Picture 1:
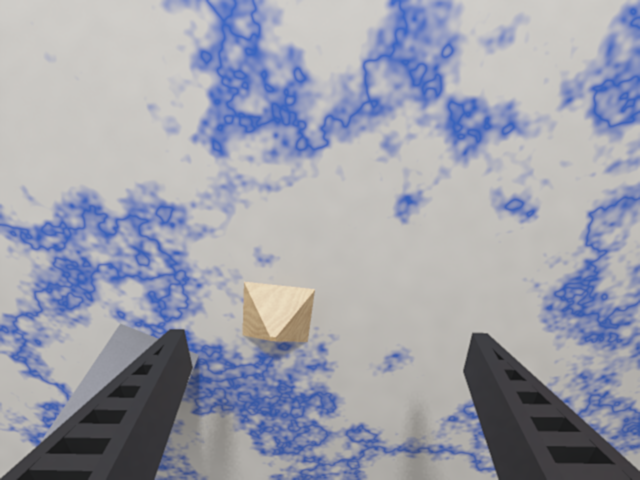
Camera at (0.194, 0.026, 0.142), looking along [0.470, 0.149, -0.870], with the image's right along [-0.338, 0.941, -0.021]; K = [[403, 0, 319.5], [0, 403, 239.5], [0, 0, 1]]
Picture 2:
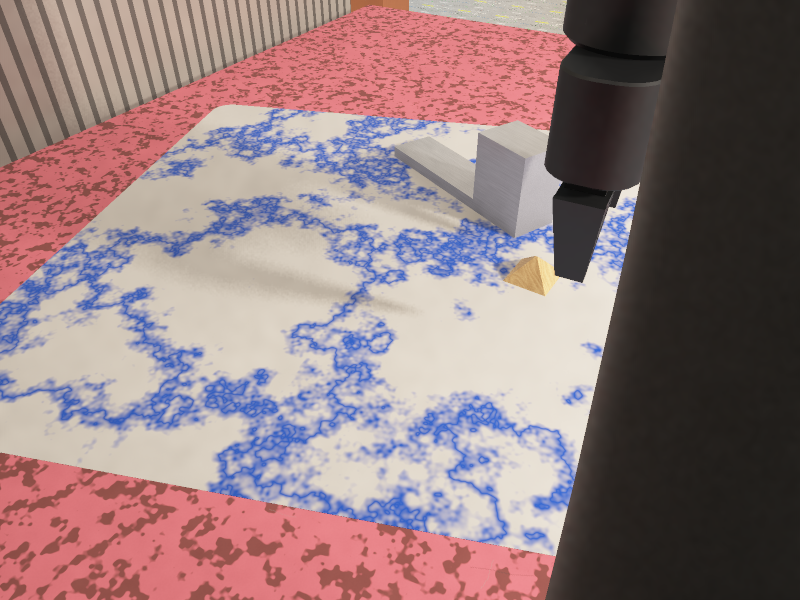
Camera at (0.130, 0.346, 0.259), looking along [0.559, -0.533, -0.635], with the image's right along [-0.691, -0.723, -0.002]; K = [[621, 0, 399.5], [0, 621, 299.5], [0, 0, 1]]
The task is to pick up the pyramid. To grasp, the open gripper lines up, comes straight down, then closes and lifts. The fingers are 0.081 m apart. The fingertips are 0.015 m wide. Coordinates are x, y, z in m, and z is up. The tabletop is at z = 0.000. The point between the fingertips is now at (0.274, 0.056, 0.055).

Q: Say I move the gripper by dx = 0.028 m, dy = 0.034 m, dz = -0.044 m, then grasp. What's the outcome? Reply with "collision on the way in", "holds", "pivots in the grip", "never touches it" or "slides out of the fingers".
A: collision on the way in

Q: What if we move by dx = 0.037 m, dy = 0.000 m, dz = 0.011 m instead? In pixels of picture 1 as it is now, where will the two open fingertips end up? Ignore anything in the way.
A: (156, 454) and (417, 458)

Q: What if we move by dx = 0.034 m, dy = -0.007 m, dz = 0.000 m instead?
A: (150, 415) and (395, 419)

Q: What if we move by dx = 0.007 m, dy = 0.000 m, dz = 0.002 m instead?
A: (182, 372) and (457, 376)

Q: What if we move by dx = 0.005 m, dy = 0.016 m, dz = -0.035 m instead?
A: (256, 302) and (472, 304)

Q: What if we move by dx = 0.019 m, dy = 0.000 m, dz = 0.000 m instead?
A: (177, 389) and (436, 393)

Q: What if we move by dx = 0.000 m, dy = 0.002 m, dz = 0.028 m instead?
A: (159, 437) and (509, 444)
